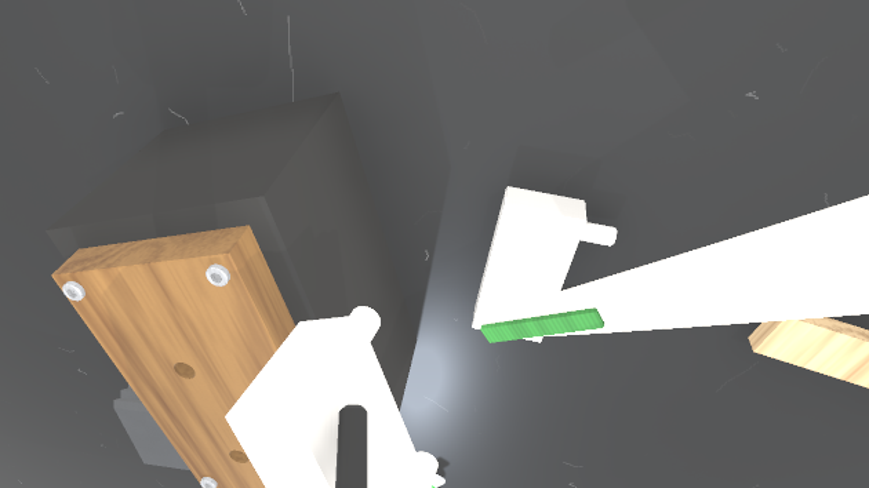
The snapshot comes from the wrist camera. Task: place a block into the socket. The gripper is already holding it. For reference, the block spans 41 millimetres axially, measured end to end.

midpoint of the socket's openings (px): (213, 416)
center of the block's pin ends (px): (398, 393)
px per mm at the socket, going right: 3.1
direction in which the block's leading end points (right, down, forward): [0.35, -0.52, 0.78]
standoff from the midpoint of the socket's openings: 20.5 mm
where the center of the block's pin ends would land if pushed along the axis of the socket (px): (413, 333)
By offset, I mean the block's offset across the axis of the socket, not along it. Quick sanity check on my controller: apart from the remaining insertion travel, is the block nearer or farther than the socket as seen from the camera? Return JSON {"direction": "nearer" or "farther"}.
{"direction": "nearer"}
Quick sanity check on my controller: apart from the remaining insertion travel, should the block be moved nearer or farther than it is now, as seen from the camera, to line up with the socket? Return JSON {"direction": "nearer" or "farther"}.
{"direction": "farther"}
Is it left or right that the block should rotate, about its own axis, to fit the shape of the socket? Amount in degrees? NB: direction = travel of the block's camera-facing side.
6° right
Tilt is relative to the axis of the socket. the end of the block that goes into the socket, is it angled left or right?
right
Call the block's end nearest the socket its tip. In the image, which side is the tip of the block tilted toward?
Right
